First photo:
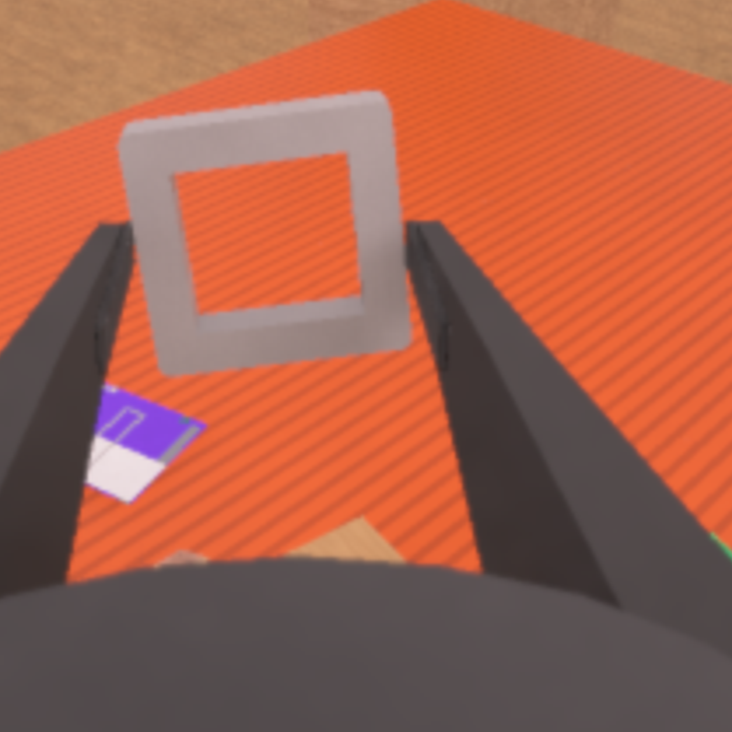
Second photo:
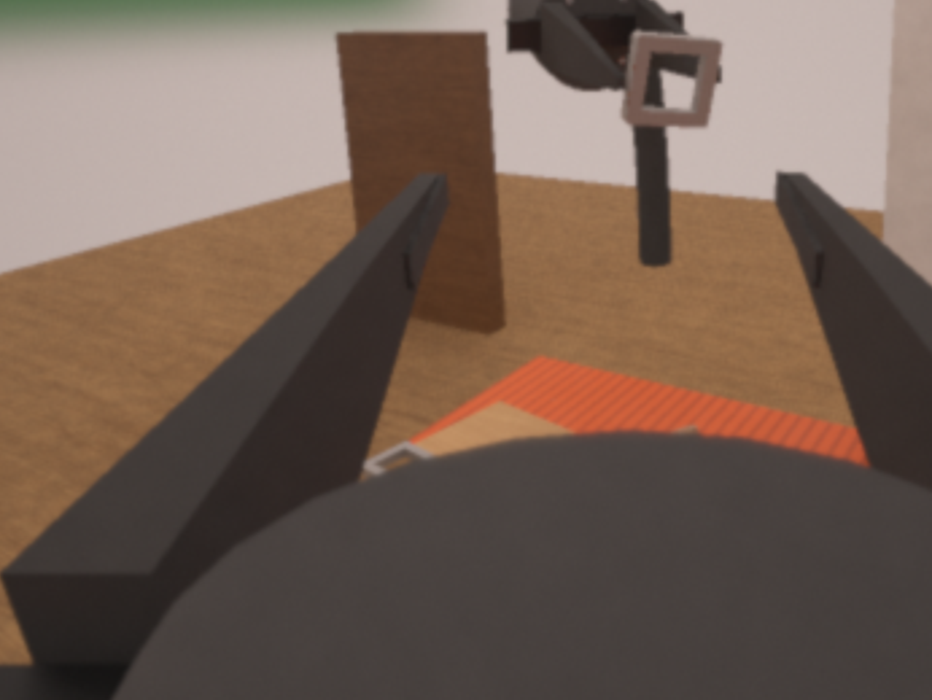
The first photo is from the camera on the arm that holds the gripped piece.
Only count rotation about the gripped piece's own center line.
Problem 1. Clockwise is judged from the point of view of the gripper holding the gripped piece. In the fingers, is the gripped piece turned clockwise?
No
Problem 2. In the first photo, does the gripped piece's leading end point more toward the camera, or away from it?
Away
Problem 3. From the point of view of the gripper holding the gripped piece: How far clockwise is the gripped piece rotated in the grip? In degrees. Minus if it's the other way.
-7
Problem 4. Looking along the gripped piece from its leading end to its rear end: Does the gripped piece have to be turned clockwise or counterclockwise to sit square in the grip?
Counterclockwise
